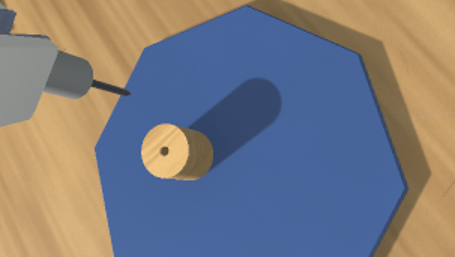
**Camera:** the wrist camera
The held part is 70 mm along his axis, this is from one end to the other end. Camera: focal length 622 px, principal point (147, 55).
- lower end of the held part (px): (131, 94)
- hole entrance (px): (164, 150)
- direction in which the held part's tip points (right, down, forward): [0.51, 0.21, 0.84]
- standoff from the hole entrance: 17.1 mm
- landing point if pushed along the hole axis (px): (161, 103)
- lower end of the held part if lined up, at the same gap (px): (133, 145)
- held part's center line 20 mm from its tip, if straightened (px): (87, 81)
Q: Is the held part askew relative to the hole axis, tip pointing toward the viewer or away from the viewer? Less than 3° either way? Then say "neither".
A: neither
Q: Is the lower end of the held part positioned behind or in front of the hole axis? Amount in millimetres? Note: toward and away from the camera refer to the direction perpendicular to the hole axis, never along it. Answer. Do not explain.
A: 4.3 mm behind
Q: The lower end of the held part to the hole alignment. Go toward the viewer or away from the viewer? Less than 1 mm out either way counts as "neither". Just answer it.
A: toward
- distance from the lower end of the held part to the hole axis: 13.6 mm
